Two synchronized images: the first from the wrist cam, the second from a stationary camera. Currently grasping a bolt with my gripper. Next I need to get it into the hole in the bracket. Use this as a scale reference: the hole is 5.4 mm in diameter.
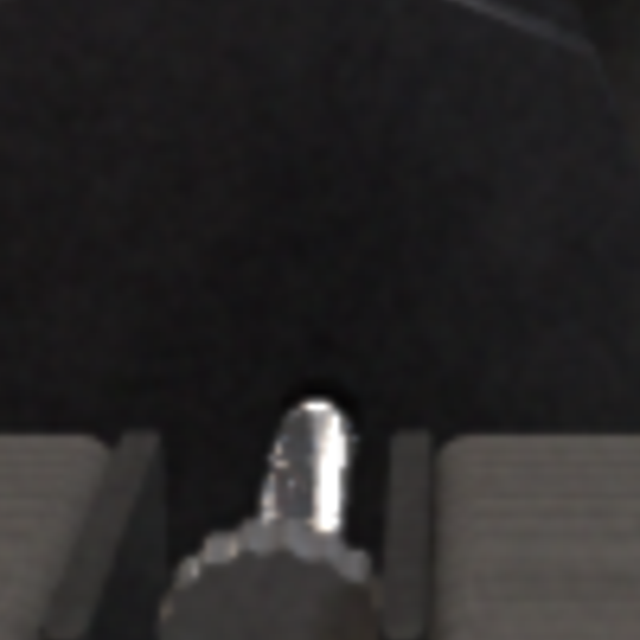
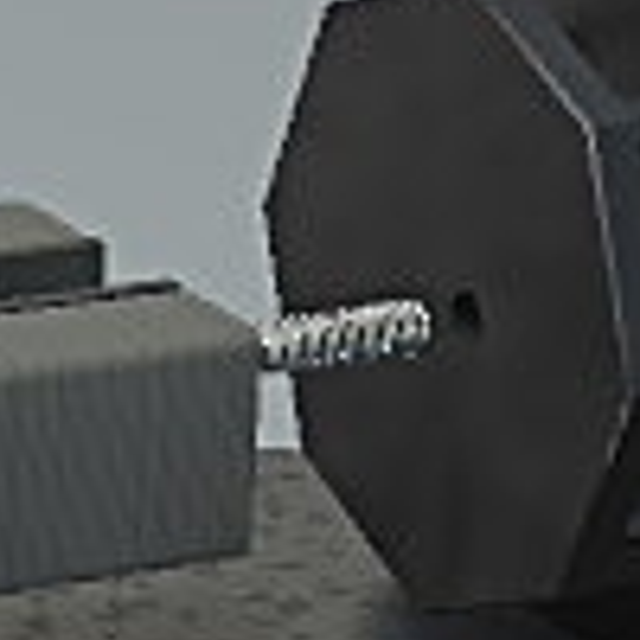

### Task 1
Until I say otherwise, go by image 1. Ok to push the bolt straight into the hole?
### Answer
Yes. It's lined up and straight, so slide it straight in.
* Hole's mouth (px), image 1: (320, 416)
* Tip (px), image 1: (316, 440)
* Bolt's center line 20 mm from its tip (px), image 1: (294, 554)
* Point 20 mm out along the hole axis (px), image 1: (301, 521)
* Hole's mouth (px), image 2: (465, 319)
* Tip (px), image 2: (416, 326)
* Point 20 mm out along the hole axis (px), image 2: (276, 346)
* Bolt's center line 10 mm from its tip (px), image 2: (321, 339)
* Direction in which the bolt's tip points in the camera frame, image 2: [0.89, -0.13, 0.44]
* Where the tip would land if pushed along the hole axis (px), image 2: (466, 319)
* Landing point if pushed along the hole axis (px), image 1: (320, 415)

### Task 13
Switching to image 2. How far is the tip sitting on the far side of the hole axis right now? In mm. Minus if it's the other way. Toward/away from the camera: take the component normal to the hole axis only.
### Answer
-0.1
